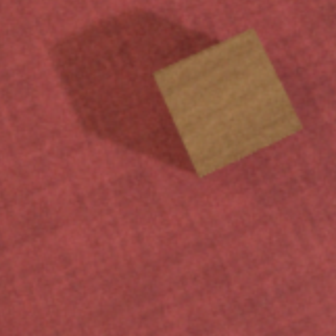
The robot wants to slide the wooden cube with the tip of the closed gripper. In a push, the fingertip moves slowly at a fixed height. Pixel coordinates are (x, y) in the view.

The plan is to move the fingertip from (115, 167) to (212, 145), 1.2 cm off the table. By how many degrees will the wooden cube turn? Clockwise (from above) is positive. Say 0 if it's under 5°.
-30
